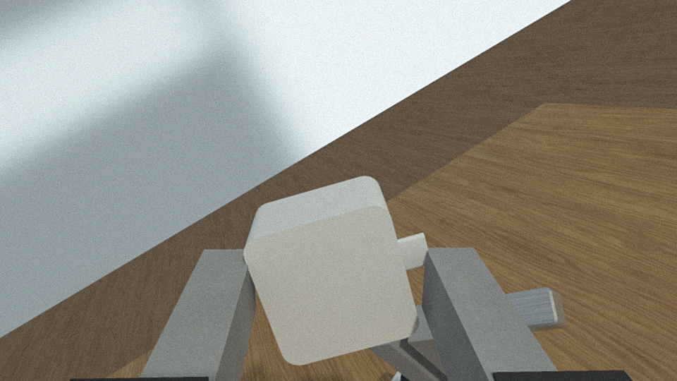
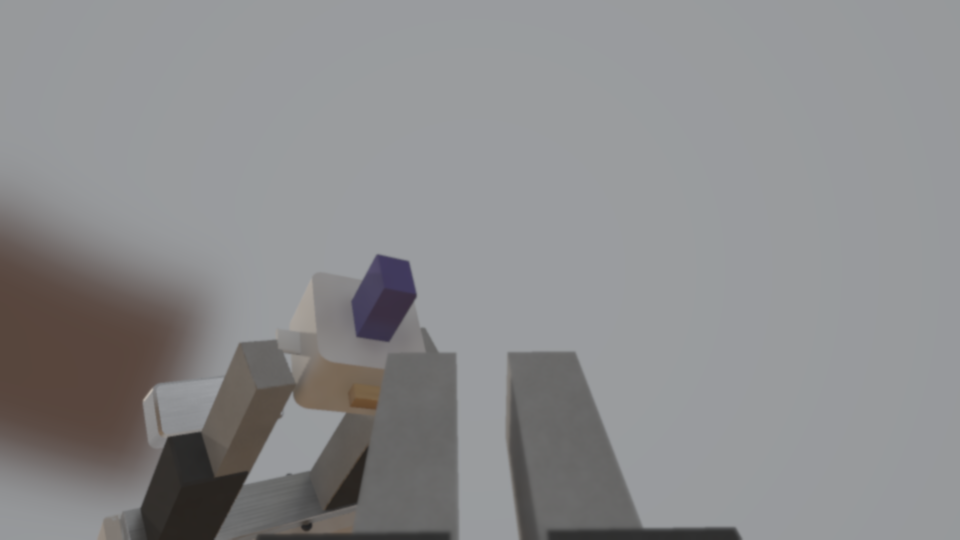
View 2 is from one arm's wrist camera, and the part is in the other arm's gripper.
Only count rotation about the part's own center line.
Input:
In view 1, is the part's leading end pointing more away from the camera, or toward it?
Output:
away

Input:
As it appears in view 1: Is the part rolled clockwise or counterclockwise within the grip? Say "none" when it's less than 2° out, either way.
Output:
counterclockwise
